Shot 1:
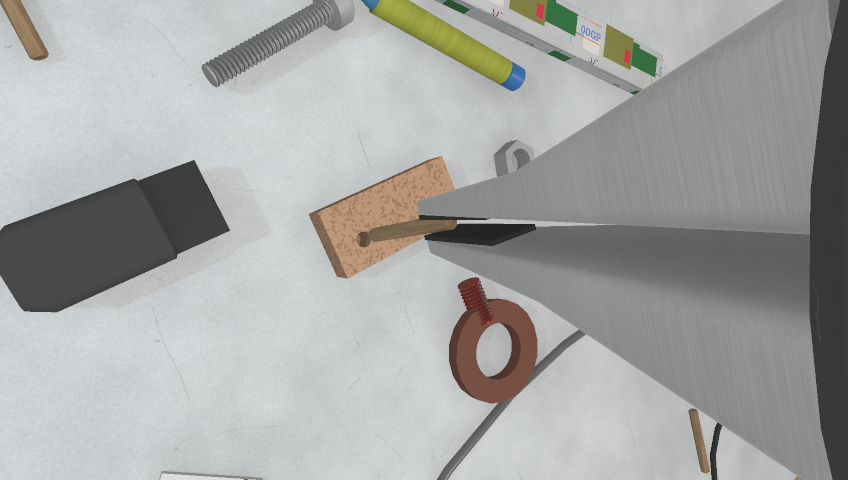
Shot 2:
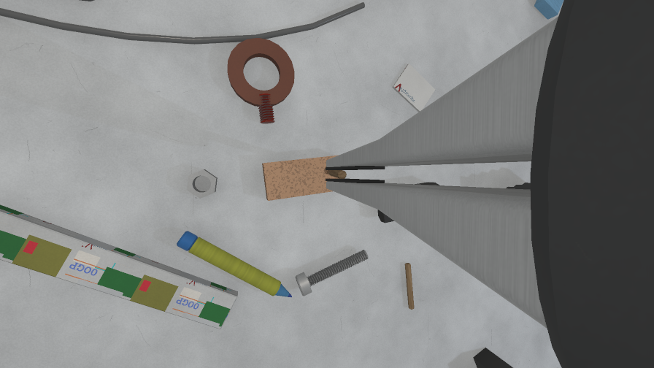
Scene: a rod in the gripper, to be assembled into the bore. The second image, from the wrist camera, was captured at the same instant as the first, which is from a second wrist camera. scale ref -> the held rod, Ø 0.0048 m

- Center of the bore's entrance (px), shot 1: (363, 239)
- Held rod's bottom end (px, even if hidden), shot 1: (373, 235)
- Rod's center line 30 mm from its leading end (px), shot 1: (430, 224)
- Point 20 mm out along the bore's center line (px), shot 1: (388, 238)
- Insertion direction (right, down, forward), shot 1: [-0.50, 0.01, 0.86]
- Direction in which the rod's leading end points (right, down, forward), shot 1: [-0.64, 0.09, 0.76]
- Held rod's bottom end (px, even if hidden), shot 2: (332, 172)
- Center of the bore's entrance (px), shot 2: (327, 170)
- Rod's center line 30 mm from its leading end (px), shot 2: (339, 174)
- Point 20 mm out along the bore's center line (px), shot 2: (337, 170)
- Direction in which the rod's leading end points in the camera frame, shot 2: [-0.12, -0.07, 0.99]
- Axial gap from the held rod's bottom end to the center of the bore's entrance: 9.6 mm
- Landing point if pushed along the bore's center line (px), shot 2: (327, 172)
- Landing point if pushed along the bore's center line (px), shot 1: (362, 235)
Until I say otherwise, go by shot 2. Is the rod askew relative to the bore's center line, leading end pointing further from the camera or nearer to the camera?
Further
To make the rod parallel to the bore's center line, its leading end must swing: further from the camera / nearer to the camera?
Nearer
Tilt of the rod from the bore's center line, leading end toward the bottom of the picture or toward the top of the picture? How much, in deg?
Up, 1°
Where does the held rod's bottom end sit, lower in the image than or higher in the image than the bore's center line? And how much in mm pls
Lower, 1.4 mm
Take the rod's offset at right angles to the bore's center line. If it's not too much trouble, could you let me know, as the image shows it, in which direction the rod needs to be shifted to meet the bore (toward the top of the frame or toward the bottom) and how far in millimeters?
Toward the top of the frame, 1.4 mm
